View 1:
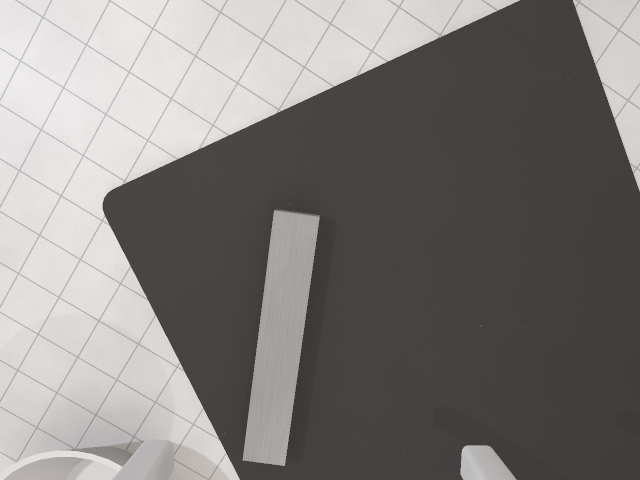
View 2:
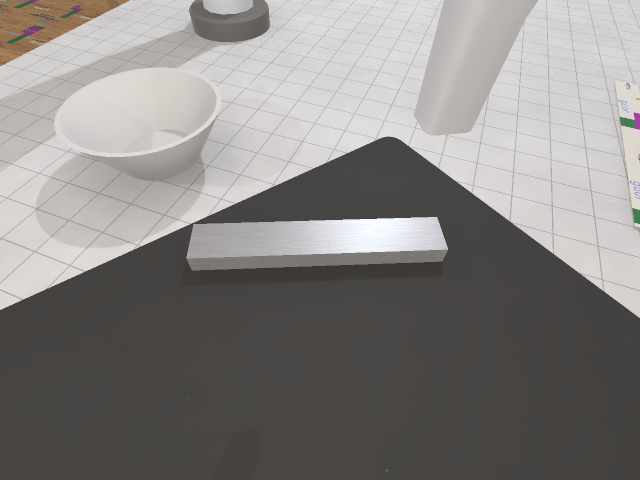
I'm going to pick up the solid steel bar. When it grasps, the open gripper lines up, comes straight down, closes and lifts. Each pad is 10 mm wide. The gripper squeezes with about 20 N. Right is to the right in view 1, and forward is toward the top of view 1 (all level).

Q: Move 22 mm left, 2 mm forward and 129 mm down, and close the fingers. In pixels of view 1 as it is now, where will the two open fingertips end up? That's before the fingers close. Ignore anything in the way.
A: (211, 315) and (353, 318)

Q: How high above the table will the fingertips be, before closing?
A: 5 mm

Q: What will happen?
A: It's held firmly, and lifts cleanly.
